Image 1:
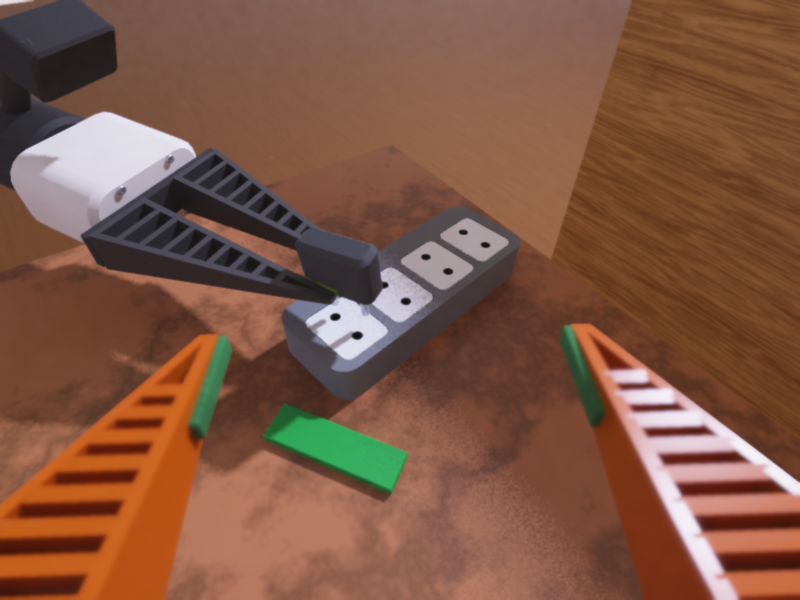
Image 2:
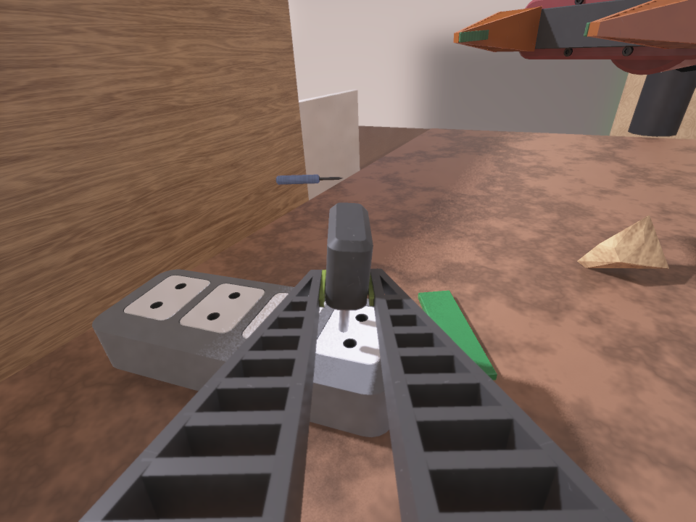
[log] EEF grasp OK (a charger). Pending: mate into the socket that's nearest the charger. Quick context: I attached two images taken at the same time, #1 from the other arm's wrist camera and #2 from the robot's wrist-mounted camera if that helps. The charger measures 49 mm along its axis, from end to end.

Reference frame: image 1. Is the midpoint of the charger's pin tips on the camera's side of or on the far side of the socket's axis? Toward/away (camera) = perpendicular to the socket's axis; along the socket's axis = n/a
Far side

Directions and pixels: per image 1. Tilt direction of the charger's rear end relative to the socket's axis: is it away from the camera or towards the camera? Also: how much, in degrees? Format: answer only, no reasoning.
4 deg towards

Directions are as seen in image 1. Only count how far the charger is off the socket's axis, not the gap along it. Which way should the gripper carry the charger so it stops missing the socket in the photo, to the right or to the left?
It should carry it to the left.

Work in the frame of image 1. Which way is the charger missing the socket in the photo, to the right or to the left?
It's missing it to the right.

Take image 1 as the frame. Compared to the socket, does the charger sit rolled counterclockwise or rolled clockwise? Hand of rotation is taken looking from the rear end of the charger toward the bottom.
Counterclockwise

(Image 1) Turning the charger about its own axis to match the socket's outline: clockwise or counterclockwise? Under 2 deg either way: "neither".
Clockwise

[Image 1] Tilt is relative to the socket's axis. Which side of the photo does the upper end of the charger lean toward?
The left.
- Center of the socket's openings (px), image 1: (346, 326)
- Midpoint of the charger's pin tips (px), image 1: (350, 308)
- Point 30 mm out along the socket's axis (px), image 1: (341, 287)
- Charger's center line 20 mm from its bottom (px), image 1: (344, 284)
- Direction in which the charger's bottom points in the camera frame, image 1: [0.07, 0.64, 0.77]
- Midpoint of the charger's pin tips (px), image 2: (343, 315)
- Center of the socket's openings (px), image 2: (356, 329)
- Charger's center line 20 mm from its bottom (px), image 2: (345, 280)
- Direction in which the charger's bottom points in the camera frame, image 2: [-0.06, 0.85, 0.52]
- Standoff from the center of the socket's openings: 8.7 mm
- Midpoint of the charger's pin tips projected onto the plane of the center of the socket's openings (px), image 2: (344, 330)
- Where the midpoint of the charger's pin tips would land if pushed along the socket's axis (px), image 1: (351, 319)

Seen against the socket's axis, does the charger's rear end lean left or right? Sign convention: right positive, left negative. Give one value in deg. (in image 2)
+6

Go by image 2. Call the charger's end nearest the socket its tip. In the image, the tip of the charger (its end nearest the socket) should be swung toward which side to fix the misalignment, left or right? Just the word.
right
